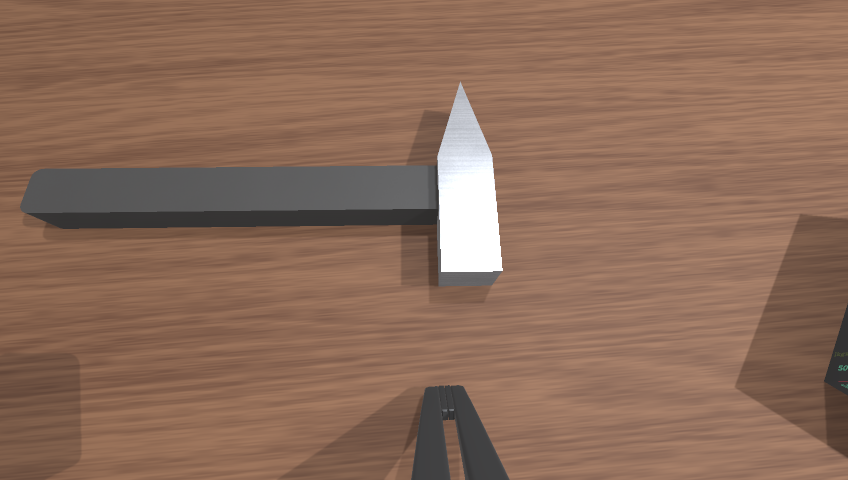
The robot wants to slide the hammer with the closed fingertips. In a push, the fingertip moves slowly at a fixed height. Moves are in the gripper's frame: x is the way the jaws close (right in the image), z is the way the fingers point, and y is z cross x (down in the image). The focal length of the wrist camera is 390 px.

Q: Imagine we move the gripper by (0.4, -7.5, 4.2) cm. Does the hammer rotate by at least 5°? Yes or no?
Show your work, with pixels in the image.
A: The push goes from (444, 389) to (440, 197).
In the image, it goes mostly up.
The center of mass is at (438, 198).
The push's line passes through the center of mass.
Pushing up, through the center of mass, slides it with almost no turn.
Answer: No
